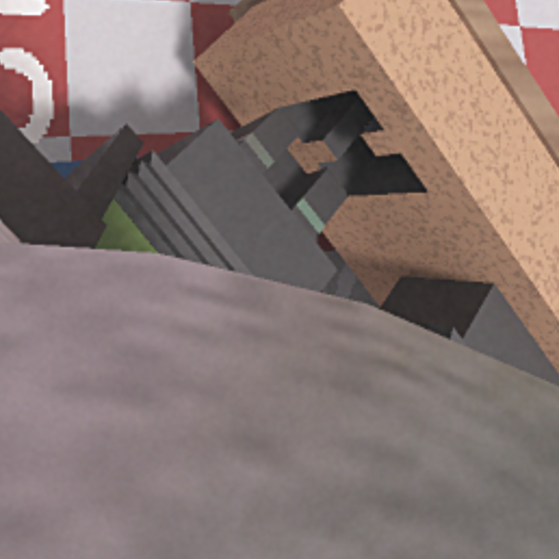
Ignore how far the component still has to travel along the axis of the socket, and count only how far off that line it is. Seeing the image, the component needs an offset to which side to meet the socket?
The right
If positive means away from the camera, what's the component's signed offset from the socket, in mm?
+5.6 mm
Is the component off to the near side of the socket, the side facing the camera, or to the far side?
far
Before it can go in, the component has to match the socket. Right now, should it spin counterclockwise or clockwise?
clockwise
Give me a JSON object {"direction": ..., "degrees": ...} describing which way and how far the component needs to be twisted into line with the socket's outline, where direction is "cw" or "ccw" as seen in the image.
{"direction": "cw", "degrees": 7}
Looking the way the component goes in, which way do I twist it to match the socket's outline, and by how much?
Clockwise, 7°
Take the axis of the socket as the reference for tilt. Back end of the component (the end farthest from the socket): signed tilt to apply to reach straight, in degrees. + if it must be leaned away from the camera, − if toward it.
7°
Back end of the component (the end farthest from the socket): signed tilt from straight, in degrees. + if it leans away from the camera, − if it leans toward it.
-7°
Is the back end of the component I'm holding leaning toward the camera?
Yes.
